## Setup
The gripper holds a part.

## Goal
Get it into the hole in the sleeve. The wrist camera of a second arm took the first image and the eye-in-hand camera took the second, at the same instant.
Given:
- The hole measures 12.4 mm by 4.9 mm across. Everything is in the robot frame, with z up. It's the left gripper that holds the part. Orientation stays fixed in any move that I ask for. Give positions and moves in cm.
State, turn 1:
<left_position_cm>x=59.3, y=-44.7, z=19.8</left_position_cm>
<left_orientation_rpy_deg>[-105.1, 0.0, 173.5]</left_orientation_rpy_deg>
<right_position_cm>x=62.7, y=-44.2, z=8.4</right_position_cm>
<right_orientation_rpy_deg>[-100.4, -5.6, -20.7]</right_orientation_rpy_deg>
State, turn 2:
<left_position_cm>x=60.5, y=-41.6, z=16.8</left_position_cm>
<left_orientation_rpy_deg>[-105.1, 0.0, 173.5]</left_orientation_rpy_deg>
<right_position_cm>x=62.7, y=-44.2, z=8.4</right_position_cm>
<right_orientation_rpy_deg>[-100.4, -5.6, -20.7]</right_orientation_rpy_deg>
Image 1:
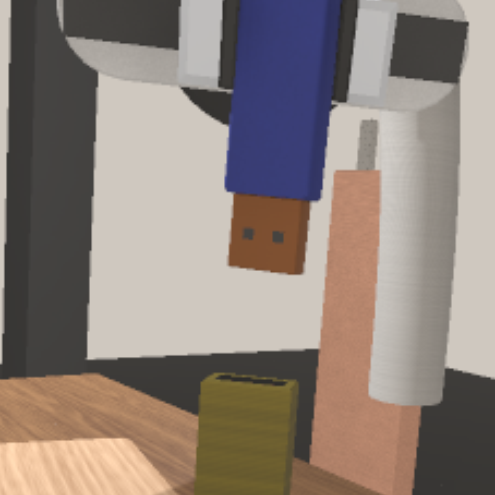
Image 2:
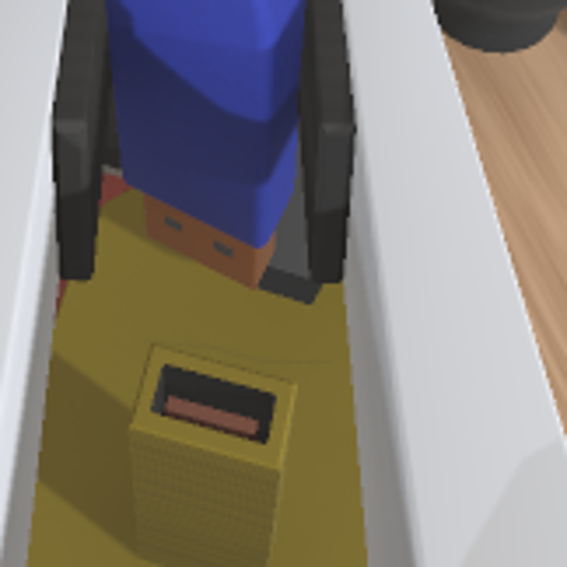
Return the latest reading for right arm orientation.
[-100.4, -5.6, -20.7]
